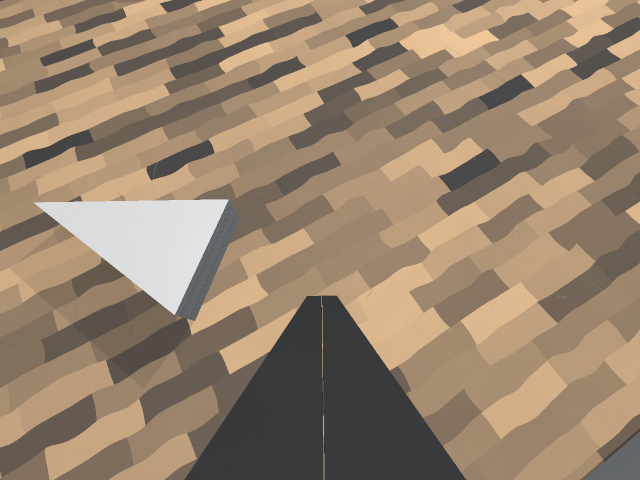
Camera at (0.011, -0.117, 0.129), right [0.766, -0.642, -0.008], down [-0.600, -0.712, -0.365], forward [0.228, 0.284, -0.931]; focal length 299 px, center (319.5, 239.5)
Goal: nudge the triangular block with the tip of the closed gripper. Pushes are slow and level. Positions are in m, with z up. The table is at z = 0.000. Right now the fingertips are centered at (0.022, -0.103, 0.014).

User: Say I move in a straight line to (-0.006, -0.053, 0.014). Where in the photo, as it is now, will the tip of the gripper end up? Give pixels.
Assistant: (190, 255)

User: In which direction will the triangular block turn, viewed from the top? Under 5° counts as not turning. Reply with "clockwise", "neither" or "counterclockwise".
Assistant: neither
